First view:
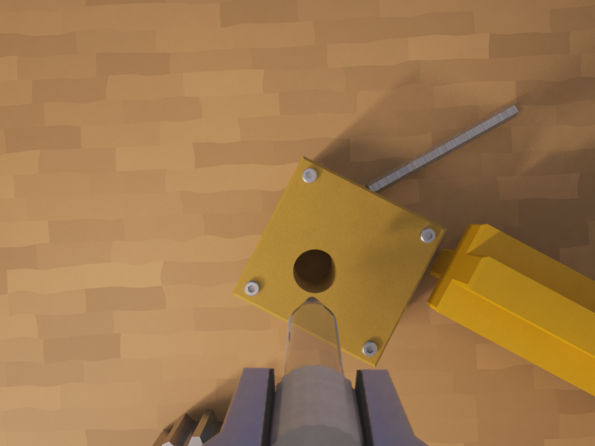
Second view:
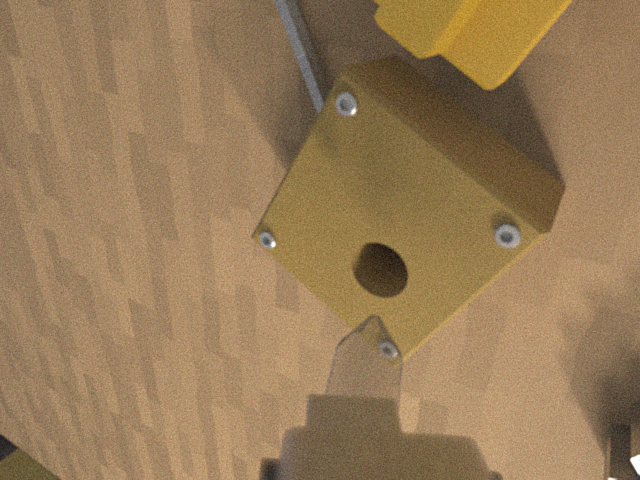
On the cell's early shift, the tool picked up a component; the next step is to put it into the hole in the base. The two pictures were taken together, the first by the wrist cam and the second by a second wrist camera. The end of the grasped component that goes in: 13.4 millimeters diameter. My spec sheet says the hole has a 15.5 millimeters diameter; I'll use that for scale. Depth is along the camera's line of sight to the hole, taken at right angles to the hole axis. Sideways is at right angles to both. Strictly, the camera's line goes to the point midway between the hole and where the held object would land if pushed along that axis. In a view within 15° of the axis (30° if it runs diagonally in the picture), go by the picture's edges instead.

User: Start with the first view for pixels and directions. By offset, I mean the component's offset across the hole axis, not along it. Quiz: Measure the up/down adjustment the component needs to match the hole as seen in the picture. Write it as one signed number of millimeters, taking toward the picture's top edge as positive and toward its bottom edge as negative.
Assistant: +6.8 mm

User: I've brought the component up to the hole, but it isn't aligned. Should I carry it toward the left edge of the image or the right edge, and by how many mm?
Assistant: The right edge, 1.6 mm

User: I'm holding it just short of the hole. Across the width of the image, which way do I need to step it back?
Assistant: To the right.

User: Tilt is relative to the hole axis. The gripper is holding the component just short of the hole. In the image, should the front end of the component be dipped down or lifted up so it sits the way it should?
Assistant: down
